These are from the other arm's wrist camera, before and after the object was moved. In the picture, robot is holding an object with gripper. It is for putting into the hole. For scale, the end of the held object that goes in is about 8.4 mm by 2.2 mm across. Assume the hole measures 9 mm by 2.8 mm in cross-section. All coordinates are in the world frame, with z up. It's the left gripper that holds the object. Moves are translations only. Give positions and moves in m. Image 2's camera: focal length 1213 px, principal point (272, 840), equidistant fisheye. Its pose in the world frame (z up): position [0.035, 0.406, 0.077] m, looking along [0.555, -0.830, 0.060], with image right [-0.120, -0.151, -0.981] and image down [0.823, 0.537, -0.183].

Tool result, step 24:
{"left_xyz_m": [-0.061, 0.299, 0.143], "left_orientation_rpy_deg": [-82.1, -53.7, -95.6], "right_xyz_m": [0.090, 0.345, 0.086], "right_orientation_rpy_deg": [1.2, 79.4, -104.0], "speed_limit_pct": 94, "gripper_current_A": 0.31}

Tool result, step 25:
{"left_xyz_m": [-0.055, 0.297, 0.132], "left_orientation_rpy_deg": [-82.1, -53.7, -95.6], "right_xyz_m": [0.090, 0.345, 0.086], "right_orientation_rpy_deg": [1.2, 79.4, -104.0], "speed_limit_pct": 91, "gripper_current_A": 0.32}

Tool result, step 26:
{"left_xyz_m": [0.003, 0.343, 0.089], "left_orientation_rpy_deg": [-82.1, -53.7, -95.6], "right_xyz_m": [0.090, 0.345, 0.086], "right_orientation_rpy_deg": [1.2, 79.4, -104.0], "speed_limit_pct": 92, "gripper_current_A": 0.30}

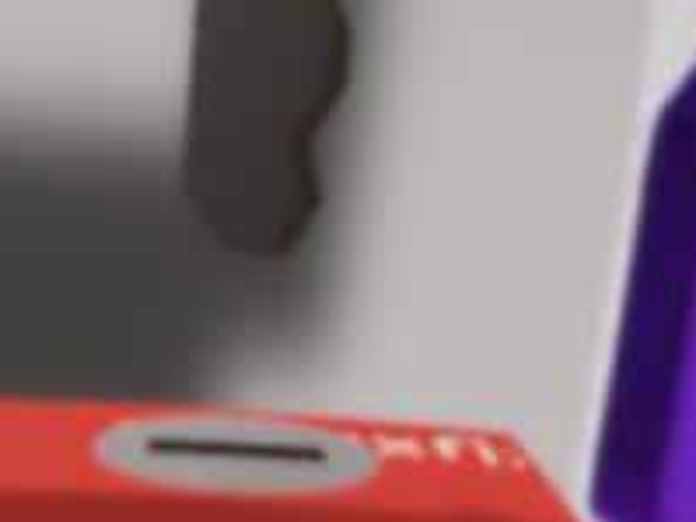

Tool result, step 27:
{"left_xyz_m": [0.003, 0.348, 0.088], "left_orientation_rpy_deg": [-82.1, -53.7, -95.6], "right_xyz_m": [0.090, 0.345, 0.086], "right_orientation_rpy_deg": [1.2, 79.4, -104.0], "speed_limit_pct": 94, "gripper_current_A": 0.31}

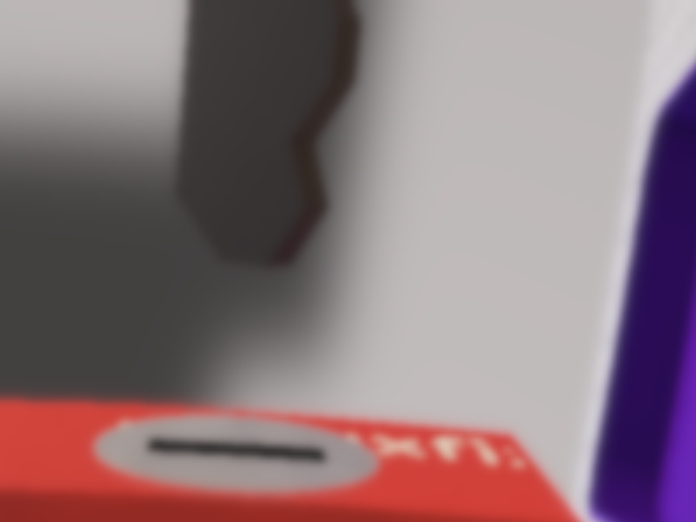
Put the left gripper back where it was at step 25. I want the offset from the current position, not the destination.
[-0.058, -0.051, 0.044]

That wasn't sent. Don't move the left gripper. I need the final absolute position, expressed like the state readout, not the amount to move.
[0.003, 0.348, 0.088]
